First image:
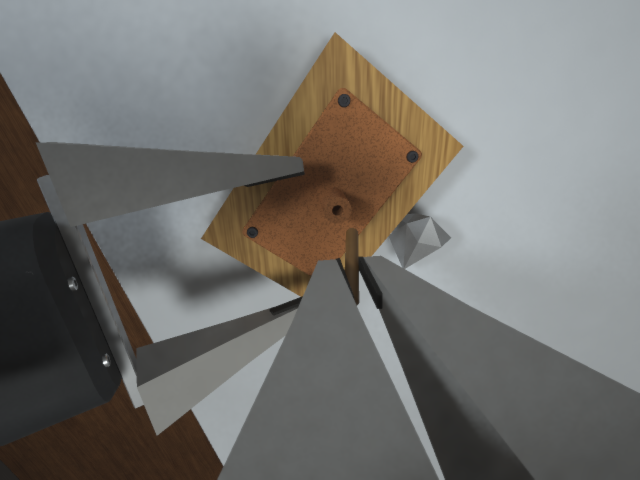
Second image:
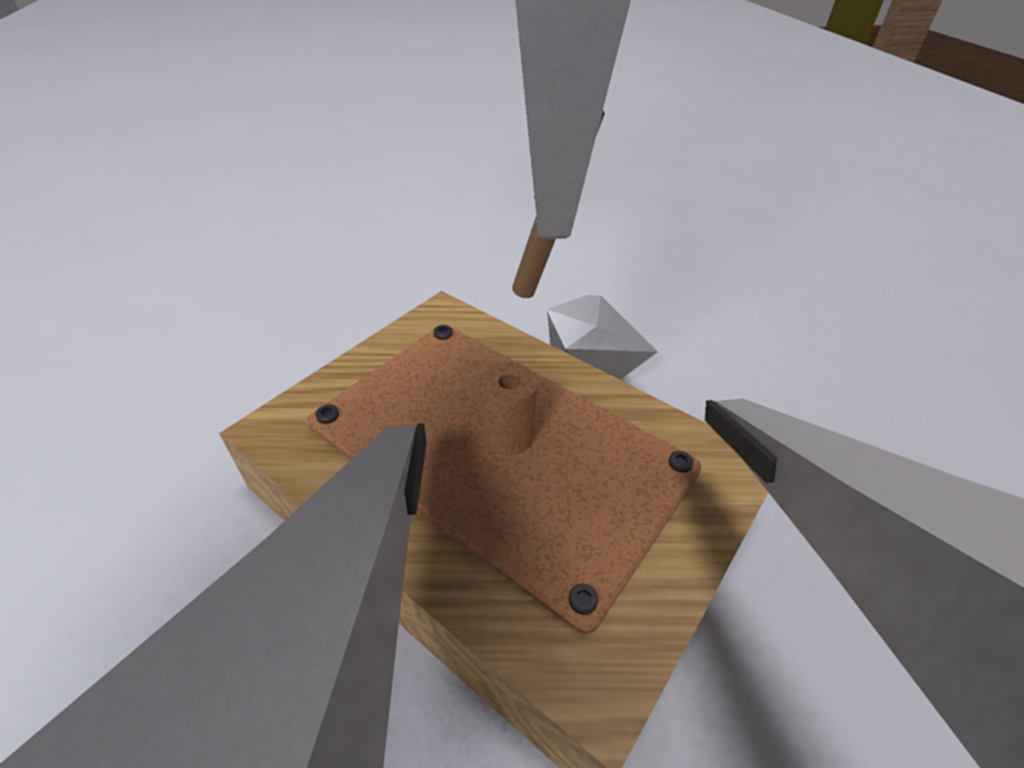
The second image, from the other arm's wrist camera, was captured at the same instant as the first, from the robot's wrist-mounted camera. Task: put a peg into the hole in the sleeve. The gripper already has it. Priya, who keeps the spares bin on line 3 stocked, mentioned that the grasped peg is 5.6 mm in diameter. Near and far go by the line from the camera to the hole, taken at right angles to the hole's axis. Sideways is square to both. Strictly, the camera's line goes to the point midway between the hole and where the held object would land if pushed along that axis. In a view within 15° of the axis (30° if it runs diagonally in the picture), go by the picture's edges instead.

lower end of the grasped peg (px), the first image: [352, 233]
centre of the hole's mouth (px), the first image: [337, 210]
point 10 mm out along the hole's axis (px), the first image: [340, 216]
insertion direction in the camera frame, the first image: [-0.08, -0.37, 0.92]
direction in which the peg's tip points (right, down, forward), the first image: [0.09, -0.57, 0.81]
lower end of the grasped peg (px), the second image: [523, 289]
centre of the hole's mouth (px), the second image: [509, 381]
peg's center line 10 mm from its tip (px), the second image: [535, 257]
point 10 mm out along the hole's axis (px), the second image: [510, 352]
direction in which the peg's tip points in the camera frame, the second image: [-0.24, 0.56, 0.79]
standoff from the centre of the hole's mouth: 27.0 mm
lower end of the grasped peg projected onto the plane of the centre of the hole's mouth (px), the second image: [520, 374]
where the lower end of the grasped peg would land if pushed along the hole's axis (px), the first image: [342, 215]
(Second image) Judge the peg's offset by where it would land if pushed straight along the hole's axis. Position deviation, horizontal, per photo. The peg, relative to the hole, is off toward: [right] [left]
Right
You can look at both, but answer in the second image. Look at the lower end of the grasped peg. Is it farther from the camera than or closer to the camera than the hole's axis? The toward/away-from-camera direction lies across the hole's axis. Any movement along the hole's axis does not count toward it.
farther
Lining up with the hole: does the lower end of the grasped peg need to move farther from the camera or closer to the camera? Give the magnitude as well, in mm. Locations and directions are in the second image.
closer, 2.9 mm
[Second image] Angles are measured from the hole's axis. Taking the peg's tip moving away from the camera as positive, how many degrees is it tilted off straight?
10°
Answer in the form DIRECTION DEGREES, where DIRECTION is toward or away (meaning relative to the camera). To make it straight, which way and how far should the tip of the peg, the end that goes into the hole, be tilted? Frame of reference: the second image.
toward 10
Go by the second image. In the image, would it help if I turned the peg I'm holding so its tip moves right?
Yes
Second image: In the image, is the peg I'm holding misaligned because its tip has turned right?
No
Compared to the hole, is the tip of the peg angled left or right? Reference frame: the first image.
Right.
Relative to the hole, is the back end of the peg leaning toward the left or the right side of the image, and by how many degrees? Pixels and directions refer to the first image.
Toward the left side, 15 degrees
